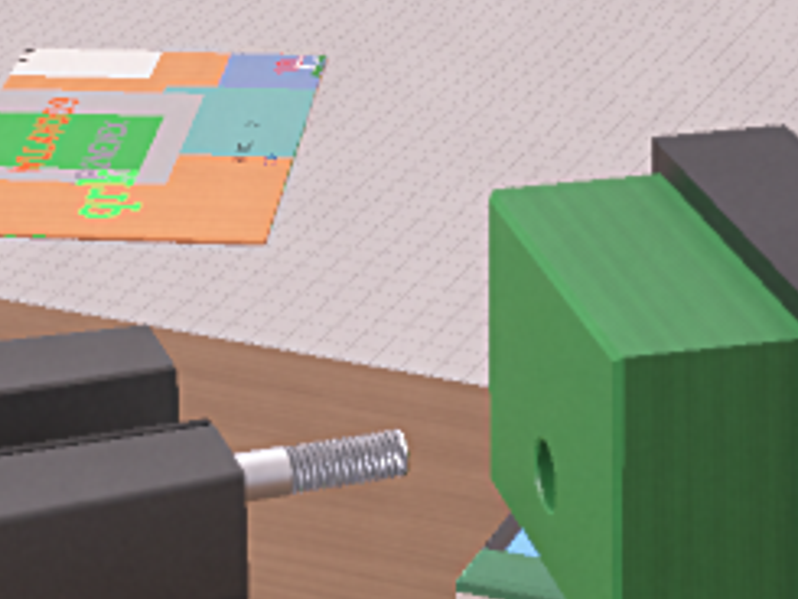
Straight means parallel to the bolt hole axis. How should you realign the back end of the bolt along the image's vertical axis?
Tilt it up
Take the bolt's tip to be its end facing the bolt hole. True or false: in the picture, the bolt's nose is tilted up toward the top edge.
True
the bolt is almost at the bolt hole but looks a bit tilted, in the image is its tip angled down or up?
its tip is angled up.
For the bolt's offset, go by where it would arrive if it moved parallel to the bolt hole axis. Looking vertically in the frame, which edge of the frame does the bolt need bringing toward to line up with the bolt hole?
The bottom edge
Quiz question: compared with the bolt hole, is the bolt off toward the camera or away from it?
Away from it
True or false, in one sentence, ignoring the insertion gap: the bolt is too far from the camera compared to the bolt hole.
True, it is too far from the camera.
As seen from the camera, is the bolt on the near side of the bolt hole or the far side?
far
